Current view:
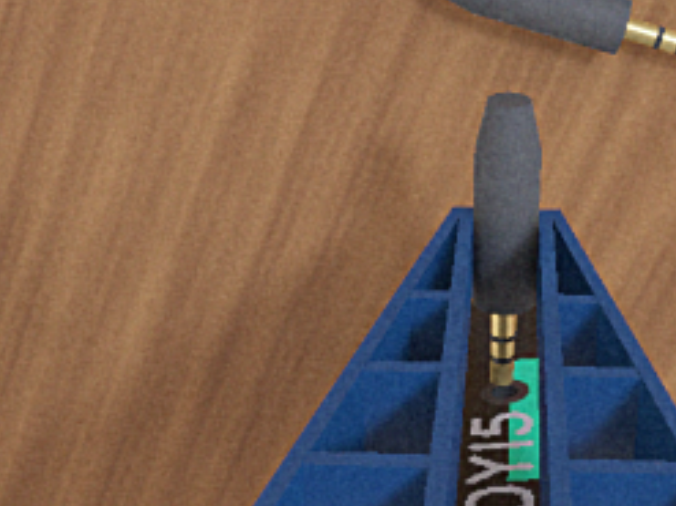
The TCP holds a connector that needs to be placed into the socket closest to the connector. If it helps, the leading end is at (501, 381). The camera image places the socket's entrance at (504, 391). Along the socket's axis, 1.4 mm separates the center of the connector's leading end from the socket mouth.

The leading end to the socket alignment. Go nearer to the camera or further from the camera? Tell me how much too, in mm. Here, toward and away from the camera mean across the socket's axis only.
Nearer, 0.6 mm
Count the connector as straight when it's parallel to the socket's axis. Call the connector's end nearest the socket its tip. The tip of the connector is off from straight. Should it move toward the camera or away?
toward
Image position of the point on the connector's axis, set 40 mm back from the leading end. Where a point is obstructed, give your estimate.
(508, 128)
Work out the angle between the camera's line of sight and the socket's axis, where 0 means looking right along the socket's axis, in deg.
60°
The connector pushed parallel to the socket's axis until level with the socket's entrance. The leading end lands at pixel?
(502, 390)
